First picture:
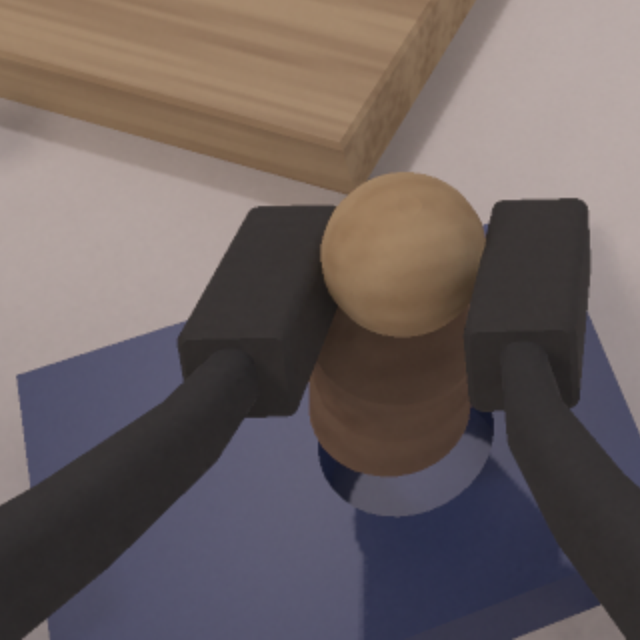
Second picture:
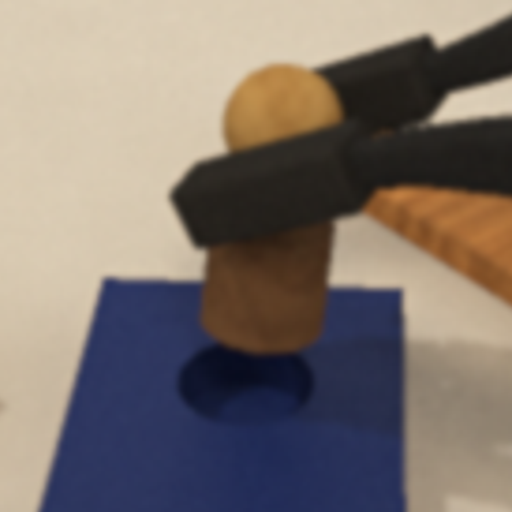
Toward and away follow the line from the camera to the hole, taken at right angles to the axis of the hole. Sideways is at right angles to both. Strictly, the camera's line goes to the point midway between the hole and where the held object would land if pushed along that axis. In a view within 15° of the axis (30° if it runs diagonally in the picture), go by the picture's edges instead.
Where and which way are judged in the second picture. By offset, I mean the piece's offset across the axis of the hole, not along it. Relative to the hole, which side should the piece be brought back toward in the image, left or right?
Left
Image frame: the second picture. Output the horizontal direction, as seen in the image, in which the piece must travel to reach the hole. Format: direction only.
left
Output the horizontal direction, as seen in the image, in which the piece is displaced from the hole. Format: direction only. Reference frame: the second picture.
right
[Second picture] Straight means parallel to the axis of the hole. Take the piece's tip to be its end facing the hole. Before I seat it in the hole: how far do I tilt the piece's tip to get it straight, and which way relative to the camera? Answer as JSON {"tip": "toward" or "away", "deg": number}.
{"tip": "away", "deg": 11}
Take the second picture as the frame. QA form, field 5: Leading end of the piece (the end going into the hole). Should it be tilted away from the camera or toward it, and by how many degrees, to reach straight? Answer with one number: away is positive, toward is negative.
11°
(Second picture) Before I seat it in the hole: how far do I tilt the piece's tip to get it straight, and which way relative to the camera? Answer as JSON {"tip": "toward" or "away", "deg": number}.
{"tip": "away", "deg": 11}
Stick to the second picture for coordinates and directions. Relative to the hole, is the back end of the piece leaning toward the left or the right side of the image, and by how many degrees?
Toward the right side, 5 degrees
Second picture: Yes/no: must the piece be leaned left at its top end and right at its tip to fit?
yes
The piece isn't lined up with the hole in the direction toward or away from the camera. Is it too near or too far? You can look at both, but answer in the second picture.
Too near
